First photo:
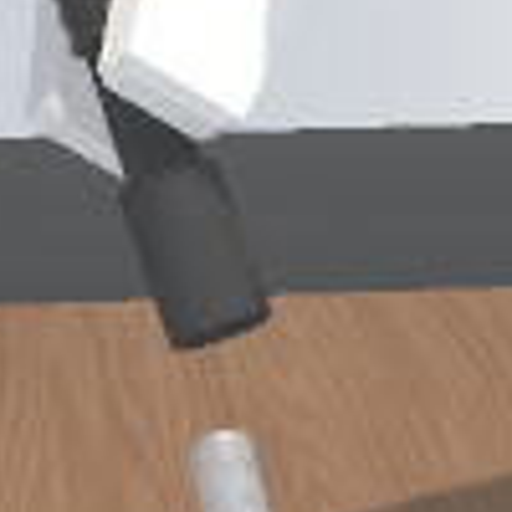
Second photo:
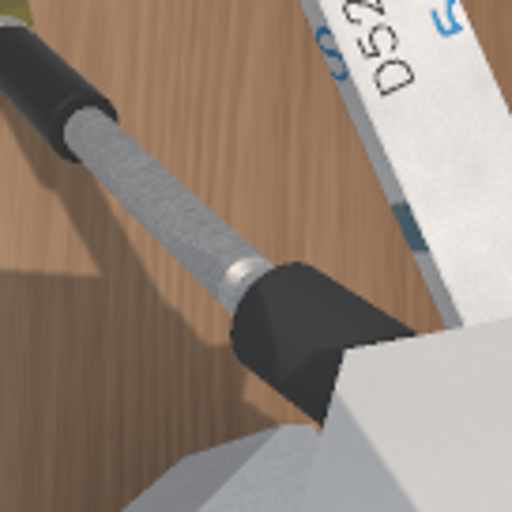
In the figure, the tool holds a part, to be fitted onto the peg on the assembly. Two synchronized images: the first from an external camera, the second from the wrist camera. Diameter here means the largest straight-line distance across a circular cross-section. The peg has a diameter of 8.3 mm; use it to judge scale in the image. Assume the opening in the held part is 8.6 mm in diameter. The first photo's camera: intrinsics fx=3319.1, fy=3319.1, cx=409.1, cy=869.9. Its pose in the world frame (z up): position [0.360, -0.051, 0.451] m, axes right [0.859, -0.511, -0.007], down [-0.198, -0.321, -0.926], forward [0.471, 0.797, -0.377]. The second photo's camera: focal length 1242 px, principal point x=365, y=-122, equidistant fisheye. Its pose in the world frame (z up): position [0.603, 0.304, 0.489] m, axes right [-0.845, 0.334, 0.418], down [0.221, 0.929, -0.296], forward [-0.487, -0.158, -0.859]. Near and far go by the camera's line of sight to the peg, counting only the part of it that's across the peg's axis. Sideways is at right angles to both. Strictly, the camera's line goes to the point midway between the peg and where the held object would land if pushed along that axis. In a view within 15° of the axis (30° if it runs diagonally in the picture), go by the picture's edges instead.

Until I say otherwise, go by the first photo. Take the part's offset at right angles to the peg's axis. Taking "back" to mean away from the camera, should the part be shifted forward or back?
back
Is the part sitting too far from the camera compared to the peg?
No
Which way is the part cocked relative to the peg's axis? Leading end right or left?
right
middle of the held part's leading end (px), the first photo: x=222, y=332
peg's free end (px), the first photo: x=217, y=435
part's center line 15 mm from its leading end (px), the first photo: x=183, y=223
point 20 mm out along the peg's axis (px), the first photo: x=181, y=286
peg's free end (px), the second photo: x=253, y=291
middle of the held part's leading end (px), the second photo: x=280, y=317
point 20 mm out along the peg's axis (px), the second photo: x=335, y=365
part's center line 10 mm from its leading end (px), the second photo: x=332, y=354
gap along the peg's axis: 0.0124 m
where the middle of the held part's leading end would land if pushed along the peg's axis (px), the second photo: x=232, y=272
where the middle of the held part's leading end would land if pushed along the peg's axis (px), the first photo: x=244, y=426
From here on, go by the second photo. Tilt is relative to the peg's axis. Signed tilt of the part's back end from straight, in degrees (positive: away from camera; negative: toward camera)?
+4.4°
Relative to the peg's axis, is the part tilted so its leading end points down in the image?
yes
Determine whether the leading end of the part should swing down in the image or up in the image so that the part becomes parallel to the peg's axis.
up
